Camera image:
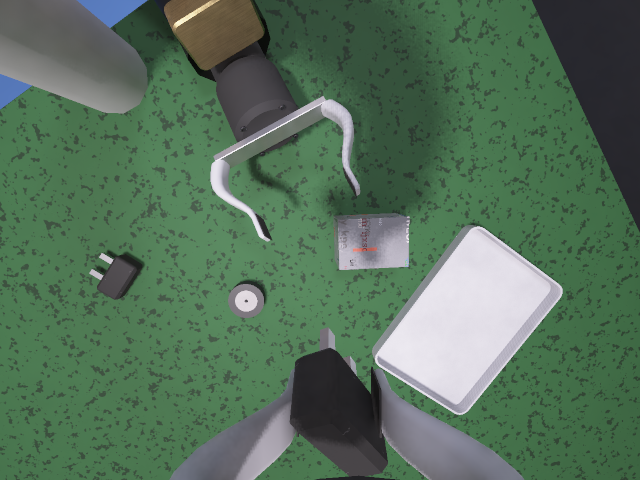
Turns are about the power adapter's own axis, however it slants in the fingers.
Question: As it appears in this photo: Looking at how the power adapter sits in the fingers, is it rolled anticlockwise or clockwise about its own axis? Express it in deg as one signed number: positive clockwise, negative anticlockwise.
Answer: -26.7
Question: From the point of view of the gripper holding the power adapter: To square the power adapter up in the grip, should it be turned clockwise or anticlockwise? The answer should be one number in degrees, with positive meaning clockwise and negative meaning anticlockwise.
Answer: 26.7
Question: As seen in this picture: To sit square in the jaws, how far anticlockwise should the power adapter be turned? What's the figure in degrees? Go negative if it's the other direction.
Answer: -26.7
